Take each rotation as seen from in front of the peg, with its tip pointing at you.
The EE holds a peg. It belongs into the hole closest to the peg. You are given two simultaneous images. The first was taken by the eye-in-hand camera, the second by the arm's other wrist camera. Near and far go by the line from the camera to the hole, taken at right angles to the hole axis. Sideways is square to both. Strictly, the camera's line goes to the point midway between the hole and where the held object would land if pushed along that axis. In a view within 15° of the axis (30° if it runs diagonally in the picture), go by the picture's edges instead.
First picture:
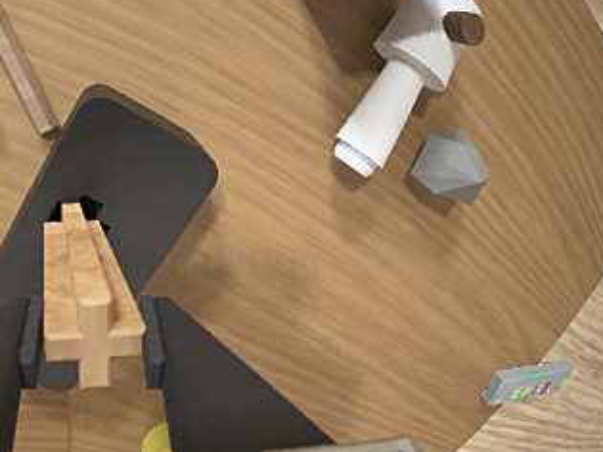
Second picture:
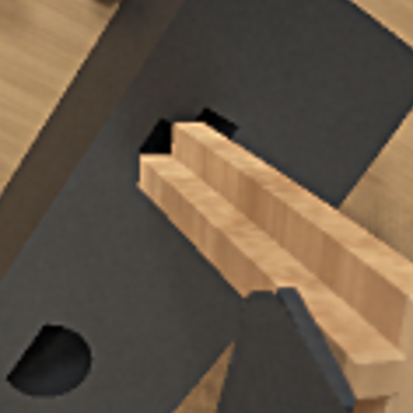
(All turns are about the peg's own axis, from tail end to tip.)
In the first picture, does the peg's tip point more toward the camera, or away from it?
away
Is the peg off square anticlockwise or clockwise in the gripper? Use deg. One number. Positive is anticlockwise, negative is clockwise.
-1.1
